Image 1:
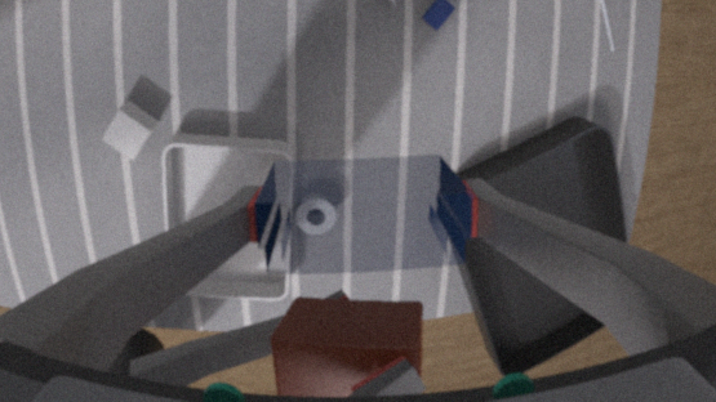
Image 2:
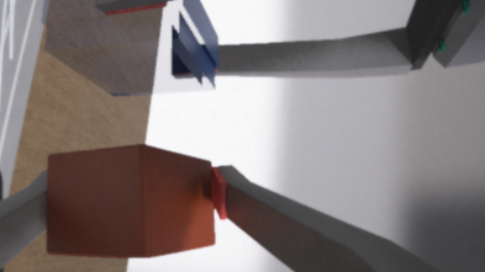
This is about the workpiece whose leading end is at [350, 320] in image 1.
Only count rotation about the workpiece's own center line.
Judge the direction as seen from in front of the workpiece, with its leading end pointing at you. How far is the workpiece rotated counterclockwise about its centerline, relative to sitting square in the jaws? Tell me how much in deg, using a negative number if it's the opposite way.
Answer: -30

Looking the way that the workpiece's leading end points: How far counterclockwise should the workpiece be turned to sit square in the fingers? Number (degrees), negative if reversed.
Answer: -30

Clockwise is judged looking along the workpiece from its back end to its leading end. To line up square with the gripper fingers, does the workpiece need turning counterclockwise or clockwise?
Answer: clockwise
